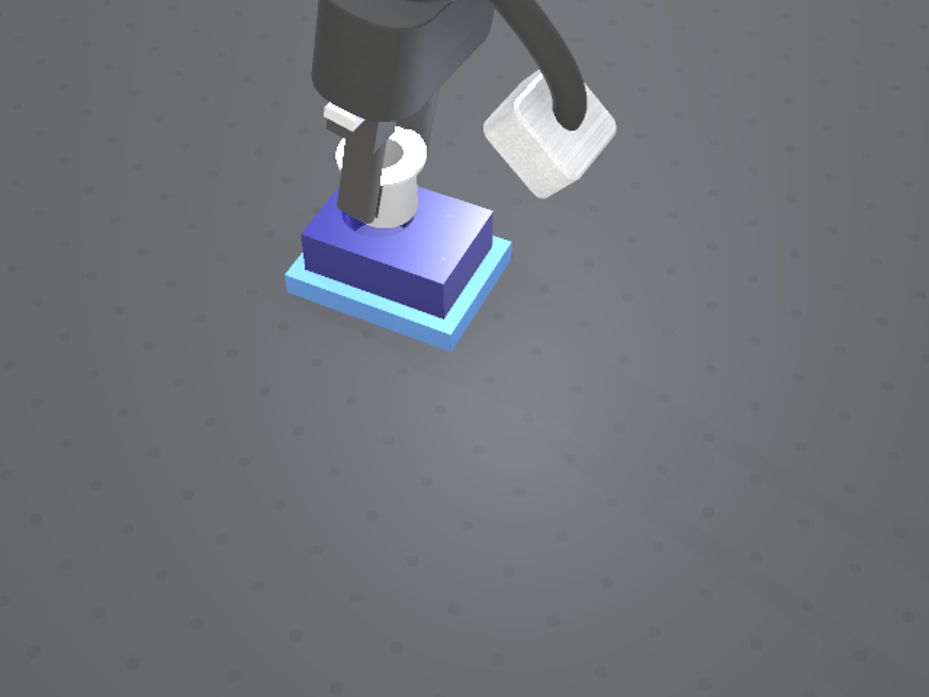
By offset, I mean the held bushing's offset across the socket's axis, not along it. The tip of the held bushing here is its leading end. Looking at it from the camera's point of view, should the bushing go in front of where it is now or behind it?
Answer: behind

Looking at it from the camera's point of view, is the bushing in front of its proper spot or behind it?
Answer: front

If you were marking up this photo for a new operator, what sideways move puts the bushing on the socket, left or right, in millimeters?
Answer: Left, 3.6 mm

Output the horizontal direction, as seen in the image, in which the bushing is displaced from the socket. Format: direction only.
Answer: right
